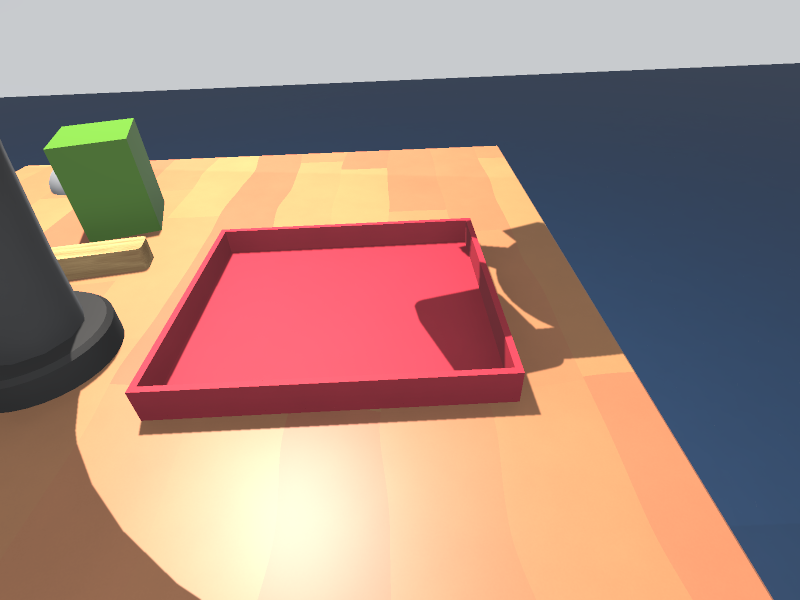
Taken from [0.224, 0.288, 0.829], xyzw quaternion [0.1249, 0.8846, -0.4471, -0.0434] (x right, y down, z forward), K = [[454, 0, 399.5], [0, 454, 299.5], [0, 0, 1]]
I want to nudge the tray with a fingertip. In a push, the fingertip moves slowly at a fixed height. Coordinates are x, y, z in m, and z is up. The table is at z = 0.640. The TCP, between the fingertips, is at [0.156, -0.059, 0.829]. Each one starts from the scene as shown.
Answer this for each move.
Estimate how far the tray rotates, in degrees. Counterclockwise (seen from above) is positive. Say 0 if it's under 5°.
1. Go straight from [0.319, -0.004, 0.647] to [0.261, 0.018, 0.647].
0
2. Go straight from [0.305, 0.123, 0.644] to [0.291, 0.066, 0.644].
-15
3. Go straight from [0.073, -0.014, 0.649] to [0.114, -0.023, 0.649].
9
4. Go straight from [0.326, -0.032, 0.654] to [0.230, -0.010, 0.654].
-14
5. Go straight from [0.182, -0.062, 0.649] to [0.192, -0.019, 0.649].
0
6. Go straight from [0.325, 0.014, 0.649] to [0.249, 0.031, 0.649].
0
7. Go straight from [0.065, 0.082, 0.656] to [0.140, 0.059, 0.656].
0
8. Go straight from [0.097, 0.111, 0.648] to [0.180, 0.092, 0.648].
-14
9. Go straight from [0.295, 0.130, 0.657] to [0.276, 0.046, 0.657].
-21
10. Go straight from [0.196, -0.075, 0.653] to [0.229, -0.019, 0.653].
13
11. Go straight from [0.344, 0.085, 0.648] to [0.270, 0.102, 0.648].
16
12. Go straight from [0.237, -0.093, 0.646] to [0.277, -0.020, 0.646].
18
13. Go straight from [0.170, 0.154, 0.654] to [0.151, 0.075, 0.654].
21
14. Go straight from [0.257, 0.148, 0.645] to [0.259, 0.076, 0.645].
-14
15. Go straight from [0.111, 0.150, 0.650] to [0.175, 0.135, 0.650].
-16
